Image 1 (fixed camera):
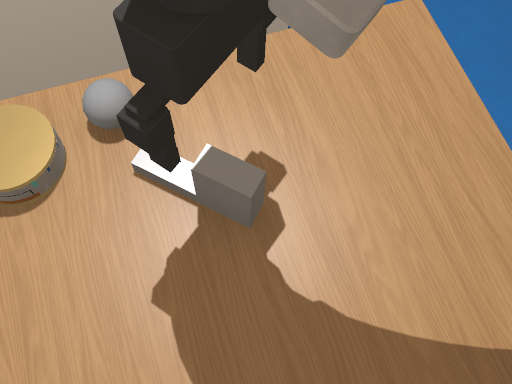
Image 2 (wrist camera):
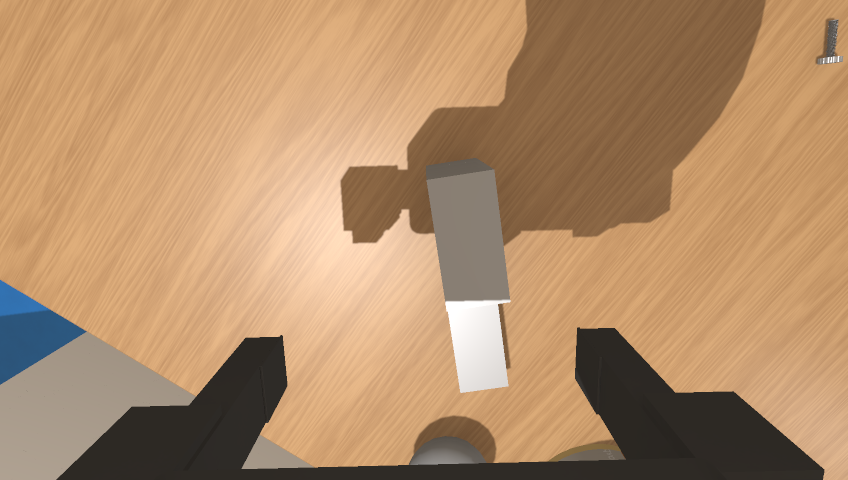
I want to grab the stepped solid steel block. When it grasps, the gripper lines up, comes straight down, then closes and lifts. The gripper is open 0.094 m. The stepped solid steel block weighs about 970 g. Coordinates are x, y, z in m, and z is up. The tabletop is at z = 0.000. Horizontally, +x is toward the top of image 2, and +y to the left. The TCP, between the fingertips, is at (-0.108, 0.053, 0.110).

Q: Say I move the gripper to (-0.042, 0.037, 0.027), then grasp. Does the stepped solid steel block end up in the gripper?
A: No

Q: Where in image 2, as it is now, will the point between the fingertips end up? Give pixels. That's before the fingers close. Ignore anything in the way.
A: (465, 141)
